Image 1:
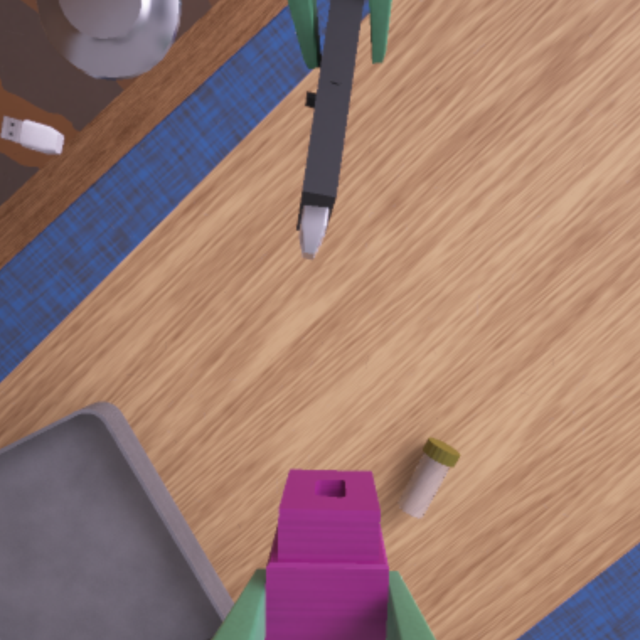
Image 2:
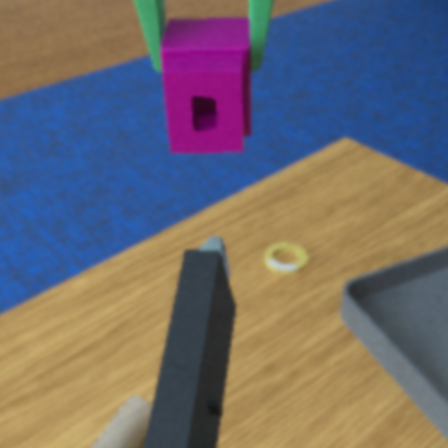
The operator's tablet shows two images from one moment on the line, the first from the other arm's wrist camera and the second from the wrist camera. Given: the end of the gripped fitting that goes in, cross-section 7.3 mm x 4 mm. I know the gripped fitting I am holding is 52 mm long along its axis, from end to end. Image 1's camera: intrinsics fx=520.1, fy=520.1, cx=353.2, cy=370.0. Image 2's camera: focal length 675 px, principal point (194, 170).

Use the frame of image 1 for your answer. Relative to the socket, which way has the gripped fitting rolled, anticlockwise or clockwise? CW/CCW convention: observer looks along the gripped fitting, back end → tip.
Anticlockwise
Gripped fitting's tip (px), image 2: (218, 242)

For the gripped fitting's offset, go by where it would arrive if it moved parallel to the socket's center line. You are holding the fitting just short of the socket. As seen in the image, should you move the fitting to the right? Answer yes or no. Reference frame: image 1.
Yes

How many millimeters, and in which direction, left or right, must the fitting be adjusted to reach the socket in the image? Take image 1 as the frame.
4.5 mm, right
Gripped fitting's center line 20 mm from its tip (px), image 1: (325, 138)

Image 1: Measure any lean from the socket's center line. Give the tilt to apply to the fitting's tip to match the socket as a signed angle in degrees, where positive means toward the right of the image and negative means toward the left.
+6°

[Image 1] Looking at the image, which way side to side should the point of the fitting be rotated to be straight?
Right
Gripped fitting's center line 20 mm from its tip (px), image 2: (197, 363)
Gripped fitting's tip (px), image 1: (308, 256)
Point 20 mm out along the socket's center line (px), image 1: (334, 366)
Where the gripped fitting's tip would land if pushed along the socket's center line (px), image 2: (227, 119)

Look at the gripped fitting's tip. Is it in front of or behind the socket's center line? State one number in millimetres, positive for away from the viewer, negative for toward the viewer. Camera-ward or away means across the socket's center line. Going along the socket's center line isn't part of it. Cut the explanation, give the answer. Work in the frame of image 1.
1.6

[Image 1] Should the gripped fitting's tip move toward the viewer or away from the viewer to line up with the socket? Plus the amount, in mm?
1.6 mm toward
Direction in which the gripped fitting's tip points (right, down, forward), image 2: [0.16, -0.75, 0.64]
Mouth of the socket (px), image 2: (204, 113)
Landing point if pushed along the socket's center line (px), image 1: (302, 484)

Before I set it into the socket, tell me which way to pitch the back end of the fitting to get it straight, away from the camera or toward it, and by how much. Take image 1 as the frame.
Toward the camera by 14°
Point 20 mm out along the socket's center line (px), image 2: (196, 171)
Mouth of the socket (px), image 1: (330, 487)
